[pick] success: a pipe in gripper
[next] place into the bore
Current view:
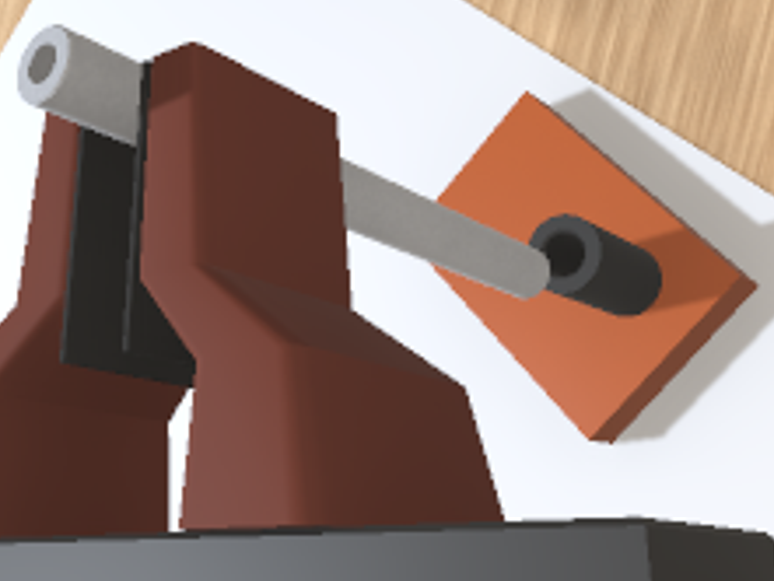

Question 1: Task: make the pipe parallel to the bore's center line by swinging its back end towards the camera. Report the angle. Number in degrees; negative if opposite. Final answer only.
2
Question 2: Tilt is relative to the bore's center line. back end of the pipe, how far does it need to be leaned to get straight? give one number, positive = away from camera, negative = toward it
-2°
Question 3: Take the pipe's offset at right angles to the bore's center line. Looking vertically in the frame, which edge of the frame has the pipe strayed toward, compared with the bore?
The bottom edge
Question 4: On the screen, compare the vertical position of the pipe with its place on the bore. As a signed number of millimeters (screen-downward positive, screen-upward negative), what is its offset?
+5.2 mm
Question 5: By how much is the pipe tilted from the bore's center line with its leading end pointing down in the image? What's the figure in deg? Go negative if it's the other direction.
1
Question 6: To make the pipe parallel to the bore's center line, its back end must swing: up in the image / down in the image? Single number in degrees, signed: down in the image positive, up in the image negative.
1
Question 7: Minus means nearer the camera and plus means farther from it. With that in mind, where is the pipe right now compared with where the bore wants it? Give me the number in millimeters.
-14.9 mm
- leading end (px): [526, 273]
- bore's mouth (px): [562, 253]
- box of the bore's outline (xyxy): [542, 231, 583, 275]
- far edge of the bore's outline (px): [543, 246]
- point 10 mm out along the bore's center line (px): [537, 242]
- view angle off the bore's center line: 28 deg
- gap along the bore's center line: 36.1 mm
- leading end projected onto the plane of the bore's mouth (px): [624, 310]
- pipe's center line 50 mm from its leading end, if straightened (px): [321, 196]
